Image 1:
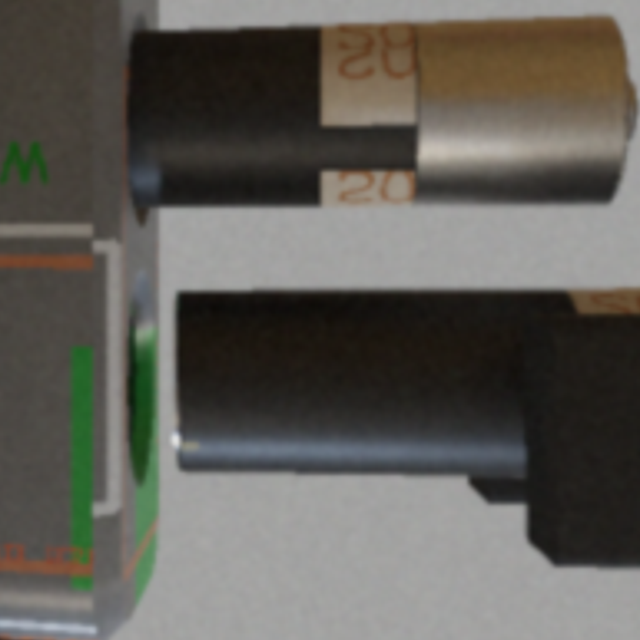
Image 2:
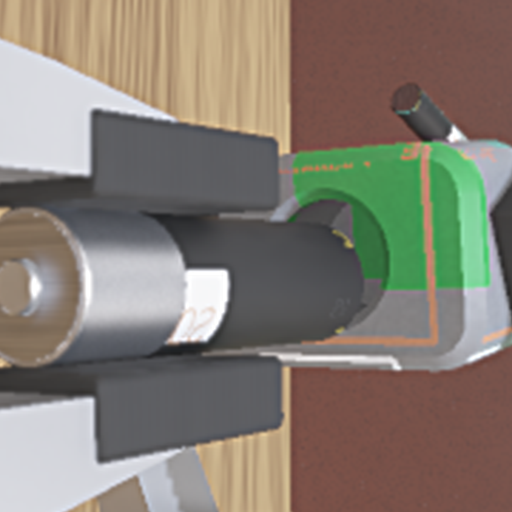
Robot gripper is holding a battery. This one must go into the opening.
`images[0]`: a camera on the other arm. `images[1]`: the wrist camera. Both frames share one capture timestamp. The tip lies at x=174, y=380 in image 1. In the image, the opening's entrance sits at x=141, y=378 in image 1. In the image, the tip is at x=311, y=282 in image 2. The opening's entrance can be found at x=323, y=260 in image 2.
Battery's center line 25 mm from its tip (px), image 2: x=190, y=284
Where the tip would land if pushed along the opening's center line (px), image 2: x=323, y=279
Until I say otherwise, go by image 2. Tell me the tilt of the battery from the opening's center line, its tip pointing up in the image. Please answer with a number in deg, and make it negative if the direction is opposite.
-5
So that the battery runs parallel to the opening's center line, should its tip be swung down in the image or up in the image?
Up
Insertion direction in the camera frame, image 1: [-0.97, 0.00, 0.25]
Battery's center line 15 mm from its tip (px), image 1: x=372, y=381
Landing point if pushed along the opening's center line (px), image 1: x=138, y=379
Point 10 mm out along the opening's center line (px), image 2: x=281, y=268
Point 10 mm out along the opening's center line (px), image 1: x=268, y=381
